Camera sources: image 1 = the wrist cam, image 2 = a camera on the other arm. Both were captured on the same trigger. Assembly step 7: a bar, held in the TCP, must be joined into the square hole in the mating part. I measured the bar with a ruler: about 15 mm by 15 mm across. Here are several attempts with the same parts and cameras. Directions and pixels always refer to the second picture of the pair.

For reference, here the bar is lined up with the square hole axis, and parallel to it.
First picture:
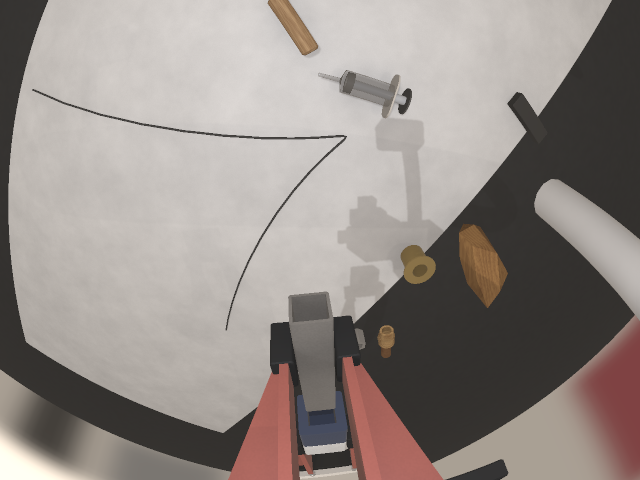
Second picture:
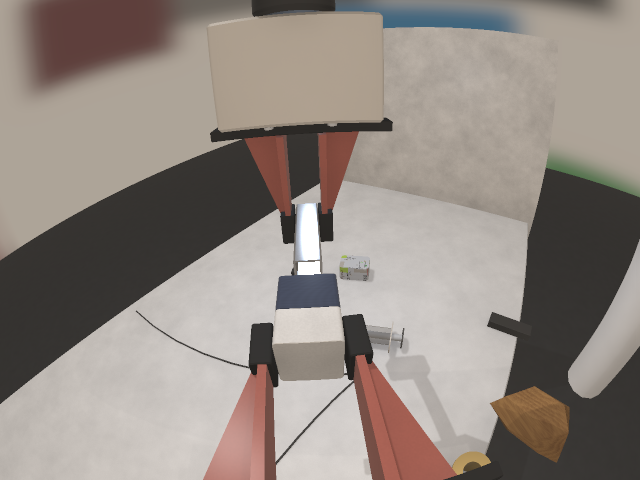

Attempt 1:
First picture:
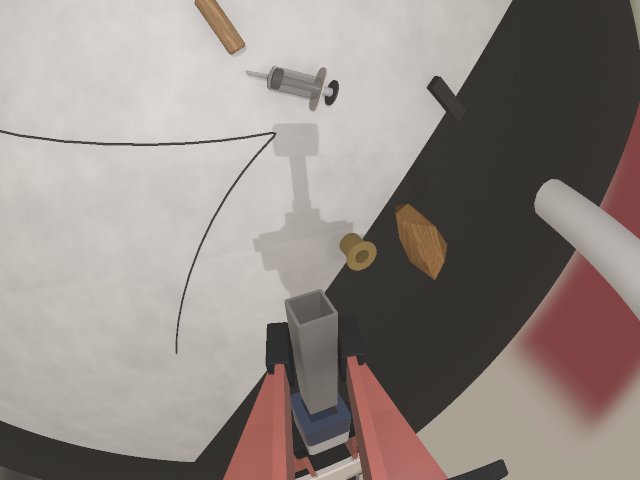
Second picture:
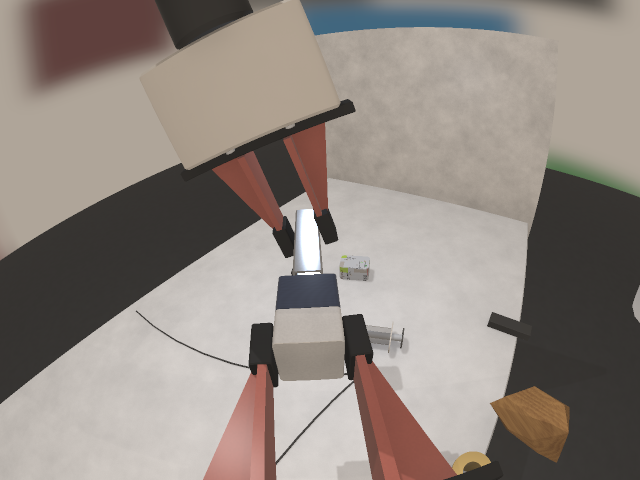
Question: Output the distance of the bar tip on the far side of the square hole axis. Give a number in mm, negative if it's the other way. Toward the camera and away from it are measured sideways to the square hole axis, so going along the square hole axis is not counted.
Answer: 0.0
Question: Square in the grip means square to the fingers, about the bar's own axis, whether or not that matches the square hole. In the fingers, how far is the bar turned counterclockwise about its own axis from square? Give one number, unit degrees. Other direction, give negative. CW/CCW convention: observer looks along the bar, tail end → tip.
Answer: 18
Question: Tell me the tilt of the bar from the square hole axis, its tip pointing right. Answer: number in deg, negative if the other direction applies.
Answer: 0
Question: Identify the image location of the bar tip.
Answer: (308,282)

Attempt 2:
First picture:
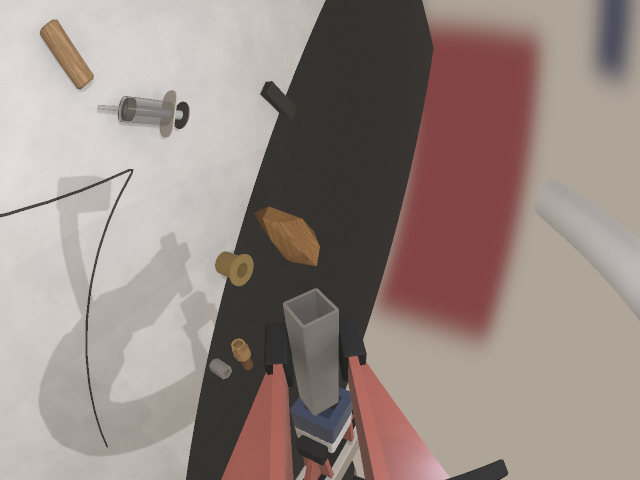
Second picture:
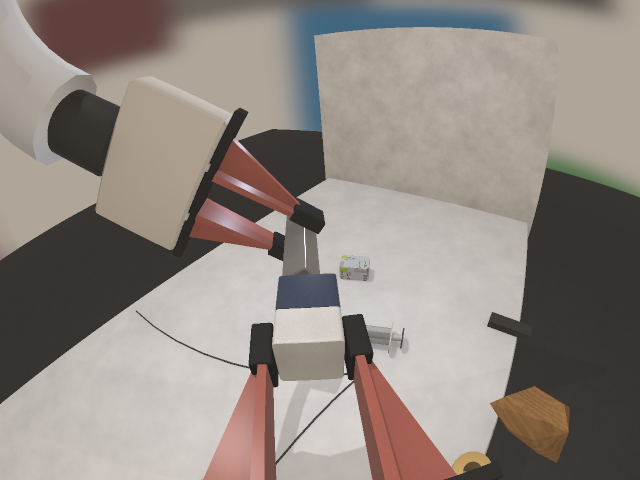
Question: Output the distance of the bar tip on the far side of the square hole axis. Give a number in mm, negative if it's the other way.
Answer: 0.3
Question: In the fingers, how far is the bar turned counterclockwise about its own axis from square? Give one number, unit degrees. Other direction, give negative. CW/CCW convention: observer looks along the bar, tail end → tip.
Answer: 27
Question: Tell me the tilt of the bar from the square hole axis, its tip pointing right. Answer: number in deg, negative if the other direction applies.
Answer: 1
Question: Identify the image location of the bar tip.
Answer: (301,282)

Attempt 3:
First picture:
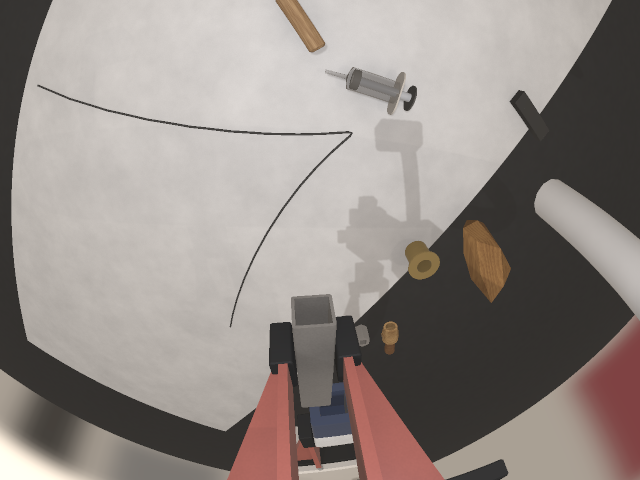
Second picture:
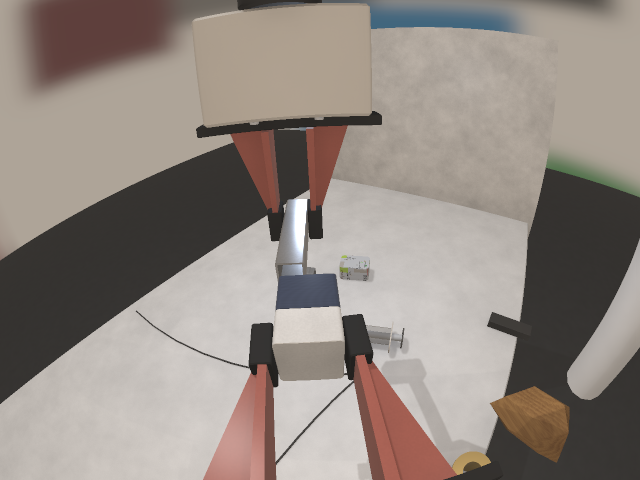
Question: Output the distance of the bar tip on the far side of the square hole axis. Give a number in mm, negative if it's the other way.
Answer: -0.5
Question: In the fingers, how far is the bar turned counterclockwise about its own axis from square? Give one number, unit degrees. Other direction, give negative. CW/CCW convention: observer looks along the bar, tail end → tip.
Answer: 0
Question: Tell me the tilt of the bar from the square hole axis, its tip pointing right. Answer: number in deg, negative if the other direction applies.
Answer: -2
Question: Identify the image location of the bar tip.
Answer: (290,274)
